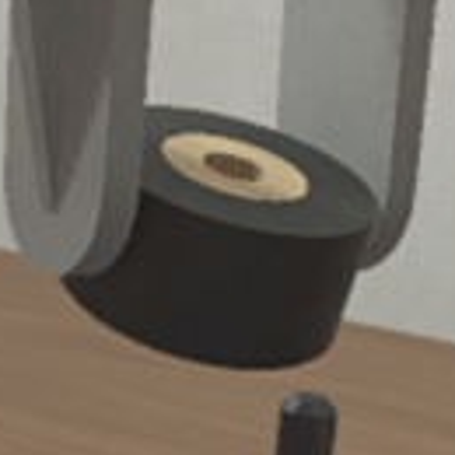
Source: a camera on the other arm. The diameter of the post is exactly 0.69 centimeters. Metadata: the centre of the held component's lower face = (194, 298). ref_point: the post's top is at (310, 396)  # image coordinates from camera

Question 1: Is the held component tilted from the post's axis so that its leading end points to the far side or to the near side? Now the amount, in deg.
14° to the far side

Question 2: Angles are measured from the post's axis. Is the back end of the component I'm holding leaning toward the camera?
Yes.

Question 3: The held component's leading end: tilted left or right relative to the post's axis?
Left

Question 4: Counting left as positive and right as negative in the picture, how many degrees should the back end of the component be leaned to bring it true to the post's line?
10°

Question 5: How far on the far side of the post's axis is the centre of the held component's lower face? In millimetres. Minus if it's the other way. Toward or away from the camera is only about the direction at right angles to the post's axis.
15.5

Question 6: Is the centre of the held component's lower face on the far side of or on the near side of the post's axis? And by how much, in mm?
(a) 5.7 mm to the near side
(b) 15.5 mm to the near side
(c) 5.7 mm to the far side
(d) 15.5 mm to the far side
d

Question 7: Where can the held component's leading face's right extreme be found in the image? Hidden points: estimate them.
(333, 338)

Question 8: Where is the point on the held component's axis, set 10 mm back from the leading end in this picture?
(216, 228)

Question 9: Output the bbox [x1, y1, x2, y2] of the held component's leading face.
[54, 231, 333, 375]

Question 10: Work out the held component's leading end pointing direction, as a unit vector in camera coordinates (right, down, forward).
[-0.25, 0.88, 0.41]

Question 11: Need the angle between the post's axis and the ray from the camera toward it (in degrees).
76

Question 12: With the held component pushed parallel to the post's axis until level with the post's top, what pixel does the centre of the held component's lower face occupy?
(188, 352)
